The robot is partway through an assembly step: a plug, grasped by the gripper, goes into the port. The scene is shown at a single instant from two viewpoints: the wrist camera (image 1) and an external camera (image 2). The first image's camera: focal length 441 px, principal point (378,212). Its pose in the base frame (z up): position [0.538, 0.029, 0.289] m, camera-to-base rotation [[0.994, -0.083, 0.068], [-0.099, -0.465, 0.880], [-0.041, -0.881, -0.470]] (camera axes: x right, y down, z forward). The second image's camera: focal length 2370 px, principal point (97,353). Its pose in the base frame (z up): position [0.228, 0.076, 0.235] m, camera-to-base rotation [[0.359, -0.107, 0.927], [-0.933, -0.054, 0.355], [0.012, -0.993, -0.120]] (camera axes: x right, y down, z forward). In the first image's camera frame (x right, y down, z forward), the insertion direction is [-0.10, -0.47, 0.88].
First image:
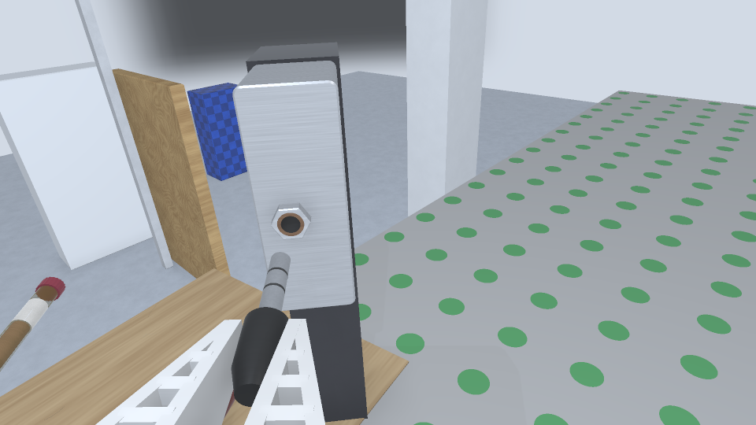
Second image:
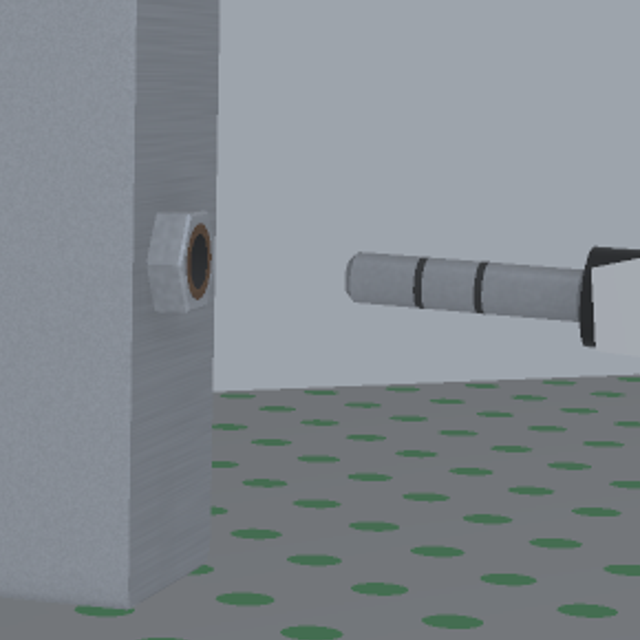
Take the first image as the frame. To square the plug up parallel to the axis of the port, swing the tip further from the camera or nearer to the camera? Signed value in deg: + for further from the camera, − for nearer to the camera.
2
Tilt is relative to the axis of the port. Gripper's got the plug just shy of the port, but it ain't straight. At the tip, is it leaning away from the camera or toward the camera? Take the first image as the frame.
Toward
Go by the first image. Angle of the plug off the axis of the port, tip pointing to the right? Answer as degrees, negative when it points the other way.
1
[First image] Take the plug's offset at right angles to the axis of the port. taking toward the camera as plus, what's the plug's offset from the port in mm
-1.4 mm
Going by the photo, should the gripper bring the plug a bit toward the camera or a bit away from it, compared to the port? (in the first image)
A bit toward the camera, 1.4 mm.
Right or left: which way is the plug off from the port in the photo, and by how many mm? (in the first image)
Left, 1.4 mm
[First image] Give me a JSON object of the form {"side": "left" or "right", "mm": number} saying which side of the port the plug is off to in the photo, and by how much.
{"side": "left", "mm": 1.4}
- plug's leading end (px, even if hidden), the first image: (281,258)
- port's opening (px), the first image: (290,224)
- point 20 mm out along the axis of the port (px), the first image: (286,254)
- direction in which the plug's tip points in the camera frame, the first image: [-0.07, -0.50, 0.86]
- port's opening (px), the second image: (198,261)
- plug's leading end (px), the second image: (350,276)
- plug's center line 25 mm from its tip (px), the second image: (549,293)
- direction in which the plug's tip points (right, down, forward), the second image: [-0.92, -0.09, 0.38]
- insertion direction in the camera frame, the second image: [-0.93, -0.05, 0.35]
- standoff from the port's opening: 20.5 mm
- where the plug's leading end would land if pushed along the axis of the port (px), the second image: (194,269)
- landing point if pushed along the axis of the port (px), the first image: (286,227)
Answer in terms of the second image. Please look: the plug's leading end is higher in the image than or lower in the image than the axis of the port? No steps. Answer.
lower
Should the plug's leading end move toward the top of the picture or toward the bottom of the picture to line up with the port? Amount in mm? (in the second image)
up, 1.1 mm
